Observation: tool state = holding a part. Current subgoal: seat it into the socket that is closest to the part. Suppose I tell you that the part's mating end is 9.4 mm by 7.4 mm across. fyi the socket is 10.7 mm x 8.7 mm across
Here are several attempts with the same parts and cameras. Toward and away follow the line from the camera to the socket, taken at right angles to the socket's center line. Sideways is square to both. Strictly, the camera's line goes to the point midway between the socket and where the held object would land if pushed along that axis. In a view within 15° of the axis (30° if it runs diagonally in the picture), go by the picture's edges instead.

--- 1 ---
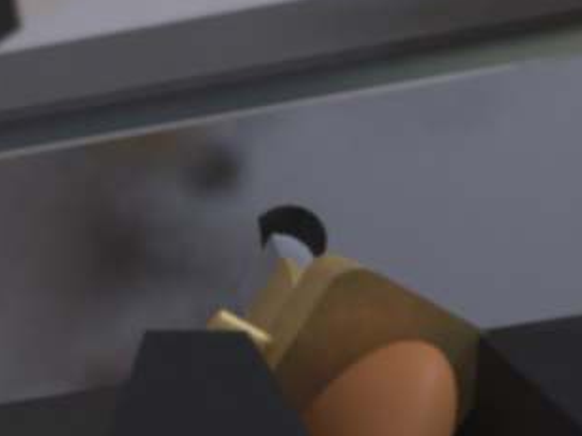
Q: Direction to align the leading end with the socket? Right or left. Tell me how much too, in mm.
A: right, 3.1 mm
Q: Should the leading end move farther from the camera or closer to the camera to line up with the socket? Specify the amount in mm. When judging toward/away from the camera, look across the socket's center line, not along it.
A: farther, 6.5 mm
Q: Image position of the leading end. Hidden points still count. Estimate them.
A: [274, 272]
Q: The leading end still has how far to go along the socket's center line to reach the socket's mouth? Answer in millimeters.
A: 18.7 mm

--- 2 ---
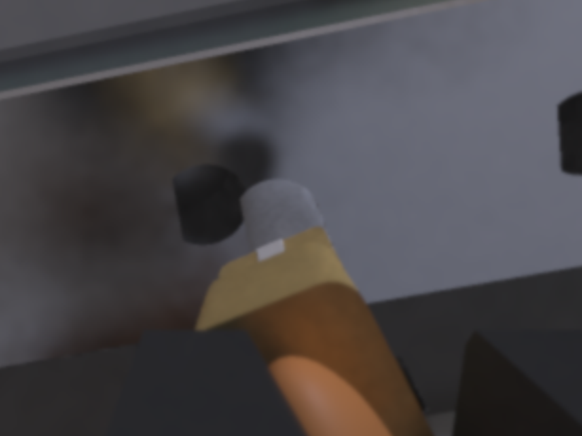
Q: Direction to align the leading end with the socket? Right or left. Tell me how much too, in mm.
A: left, 6.9 mm
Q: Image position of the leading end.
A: [276, 216]
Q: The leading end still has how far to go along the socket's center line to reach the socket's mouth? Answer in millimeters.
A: 8.9 mm

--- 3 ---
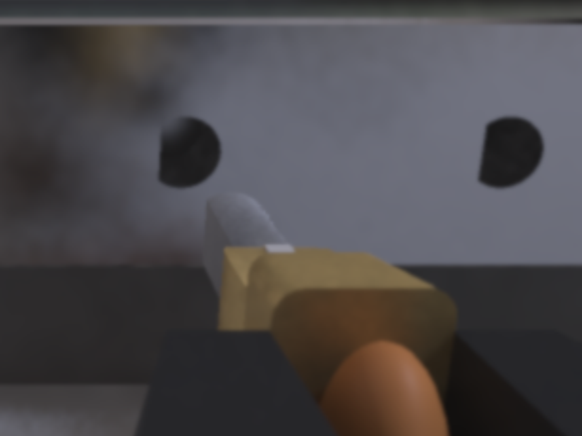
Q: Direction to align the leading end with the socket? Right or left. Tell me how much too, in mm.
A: 0.0 mm
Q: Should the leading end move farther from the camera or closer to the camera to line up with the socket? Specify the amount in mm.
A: 0.0 mm
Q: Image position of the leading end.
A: [227, 229]
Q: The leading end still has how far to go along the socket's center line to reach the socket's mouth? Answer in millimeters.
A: 28.0 mm

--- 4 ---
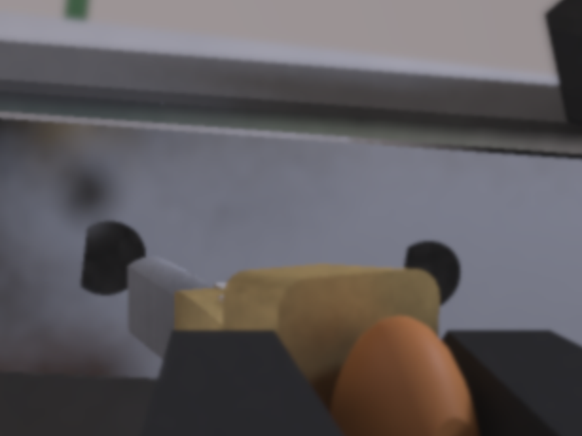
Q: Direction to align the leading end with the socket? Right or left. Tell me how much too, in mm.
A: left, 2.0 mm
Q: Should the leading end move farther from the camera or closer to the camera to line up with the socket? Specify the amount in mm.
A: farther, 2.4 mm
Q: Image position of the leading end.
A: [149, 295]
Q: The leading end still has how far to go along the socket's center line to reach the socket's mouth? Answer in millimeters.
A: 21.0 mm

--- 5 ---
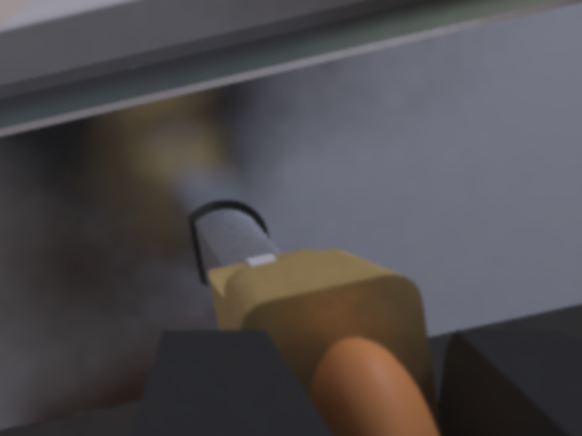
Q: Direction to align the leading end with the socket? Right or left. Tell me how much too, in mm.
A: 0.0 mm
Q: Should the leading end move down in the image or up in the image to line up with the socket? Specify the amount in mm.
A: up, 0.3 mm
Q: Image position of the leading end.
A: [223, 246]
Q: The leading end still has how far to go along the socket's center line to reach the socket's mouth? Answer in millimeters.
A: 0.2 mm

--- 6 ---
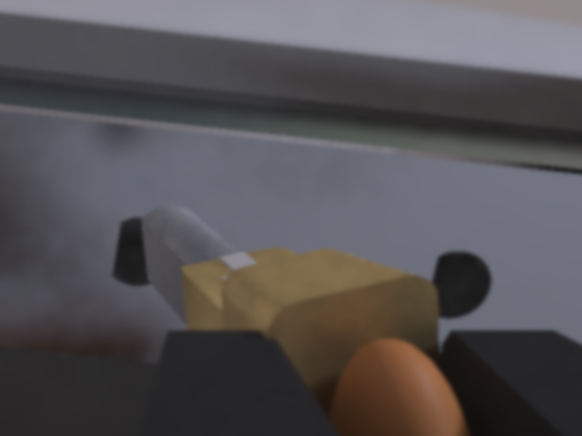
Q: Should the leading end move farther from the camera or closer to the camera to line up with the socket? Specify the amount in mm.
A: farther, 11.7 mm
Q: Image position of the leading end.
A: [165, 243]
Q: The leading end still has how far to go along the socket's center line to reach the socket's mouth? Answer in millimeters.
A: 25.1 mm

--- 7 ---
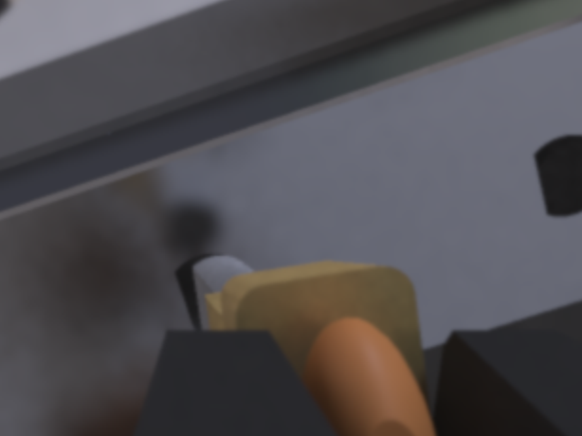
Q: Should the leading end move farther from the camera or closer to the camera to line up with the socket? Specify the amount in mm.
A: farther, 4.5 mm
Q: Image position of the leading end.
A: [219, 294]
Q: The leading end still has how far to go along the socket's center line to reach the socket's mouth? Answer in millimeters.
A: 9.7 mm

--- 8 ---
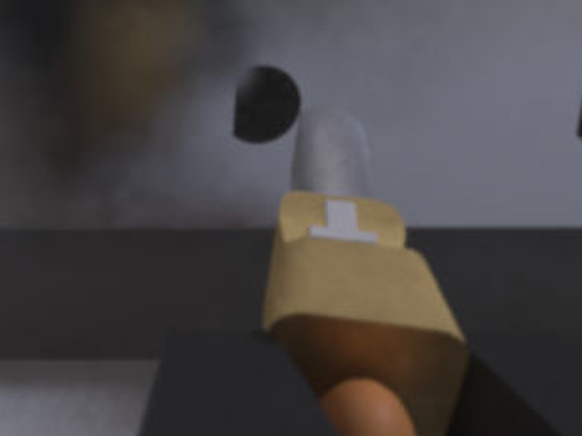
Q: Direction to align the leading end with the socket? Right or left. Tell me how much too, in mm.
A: left, 0.8 mm
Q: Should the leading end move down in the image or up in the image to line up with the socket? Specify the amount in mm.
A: down, 2.2 mm
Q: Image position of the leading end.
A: [320, 141]
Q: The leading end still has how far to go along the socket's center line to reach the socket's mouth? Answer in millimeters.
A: 22.7 mm
